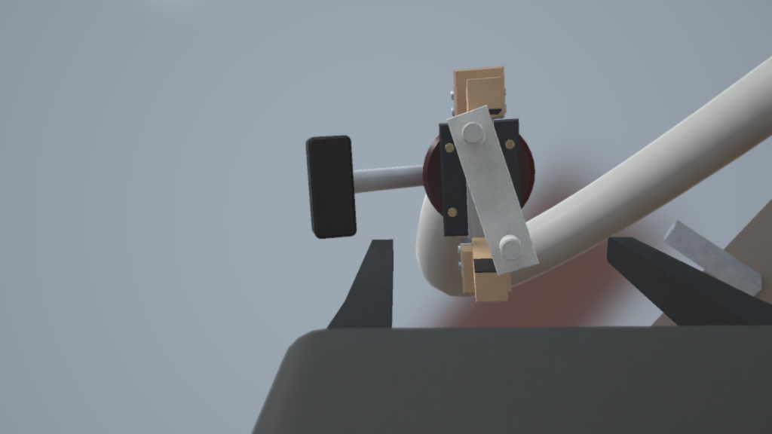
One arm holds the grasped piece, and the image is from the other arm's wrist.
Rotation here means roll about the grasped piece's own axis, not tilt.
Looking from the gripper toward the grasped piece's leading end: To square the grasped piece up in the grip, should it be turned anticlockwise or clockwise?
Anticlockwise
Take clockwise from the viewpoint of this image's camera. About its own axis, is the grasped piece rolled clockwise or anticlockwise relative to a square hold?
Anticlockwise
